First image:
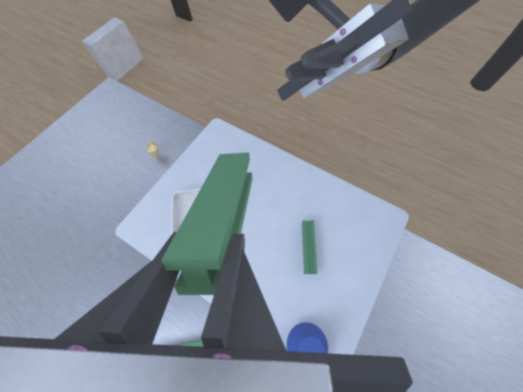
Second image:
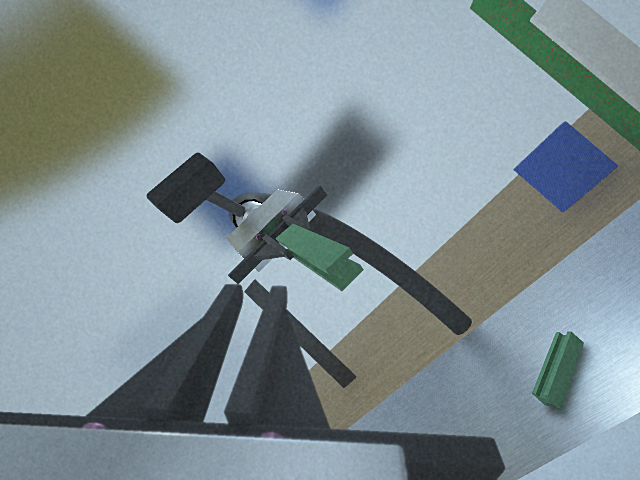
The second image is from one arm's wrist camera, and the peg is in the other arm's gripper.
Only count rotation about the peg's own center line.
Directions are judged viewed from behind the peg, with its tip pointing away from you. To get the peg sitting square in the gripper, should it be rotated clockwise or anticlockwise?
Clockwise

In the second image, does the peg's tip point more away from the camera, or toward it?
Toward

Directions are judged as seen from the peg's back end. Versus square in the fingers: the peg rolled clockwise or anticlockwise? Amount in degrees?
Anticlockwise, 5°

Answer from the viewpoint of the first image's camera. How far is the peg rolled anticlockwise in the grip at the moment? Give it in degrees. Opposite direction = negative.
+5

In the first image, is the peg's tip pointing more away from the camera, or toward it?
Away

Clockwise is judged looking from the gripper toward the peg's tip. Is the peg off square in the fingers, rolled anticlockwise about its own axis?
Yes
